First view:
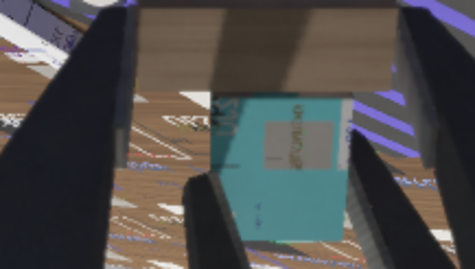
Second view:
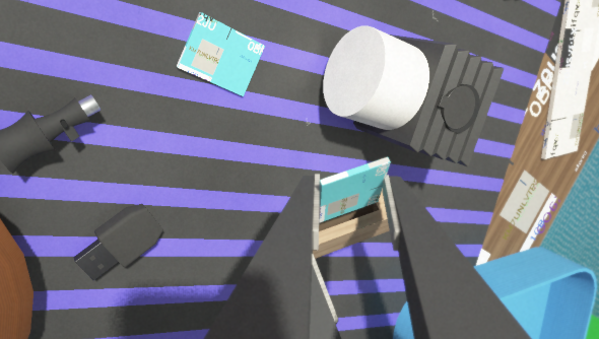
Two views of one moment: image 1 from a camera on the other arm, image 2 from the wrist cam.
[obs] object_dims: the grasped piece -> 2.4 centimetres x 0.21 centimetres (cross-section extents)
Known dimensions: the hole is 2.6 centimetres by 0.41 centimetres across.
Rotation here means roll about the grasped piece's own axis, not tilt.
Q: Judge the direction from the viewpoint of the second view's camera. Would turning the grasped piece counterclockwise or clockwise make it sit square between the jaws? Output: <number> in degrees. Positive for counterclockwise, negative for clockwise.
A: -22.2
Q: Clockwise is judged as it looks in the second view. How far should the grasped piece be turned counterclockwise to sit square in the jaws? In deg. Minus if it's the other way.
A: -22.2
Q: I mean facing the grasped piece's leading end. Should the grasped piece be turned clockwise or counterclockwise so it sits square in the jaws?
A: Counterclockwise
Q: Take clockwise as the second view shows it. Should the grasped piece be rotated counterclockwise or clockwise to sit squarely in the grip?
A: Clockwise
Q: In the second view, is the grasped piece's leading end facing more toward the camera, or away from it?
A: Away
